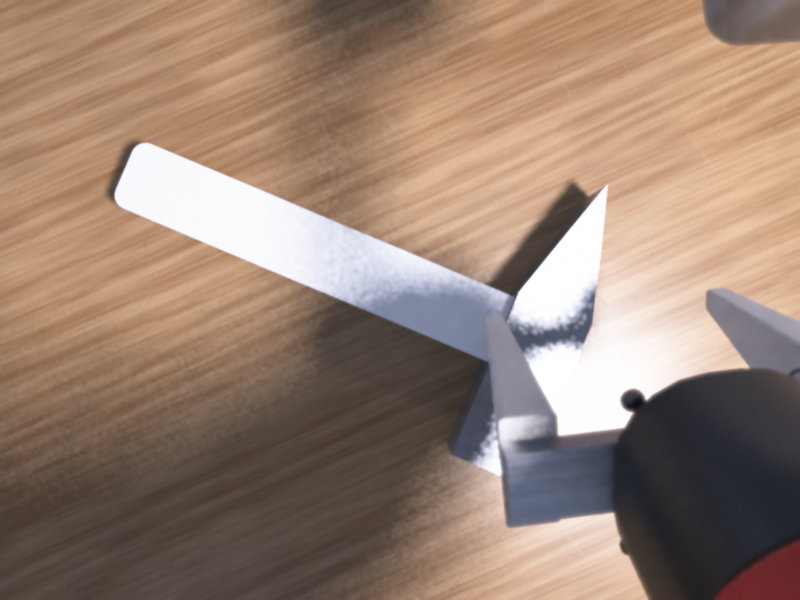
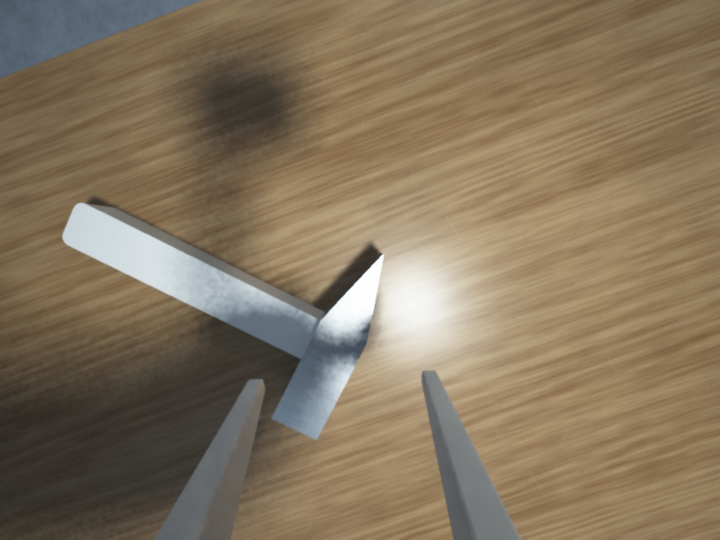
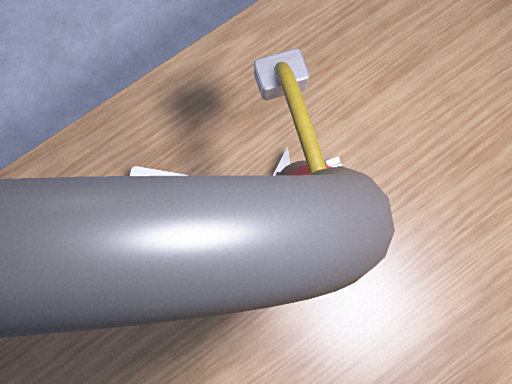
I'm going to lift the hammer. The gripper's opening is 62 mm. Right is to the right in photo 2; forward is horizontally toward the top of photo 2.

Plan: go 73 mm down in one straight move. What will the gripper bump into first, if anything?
The hammer
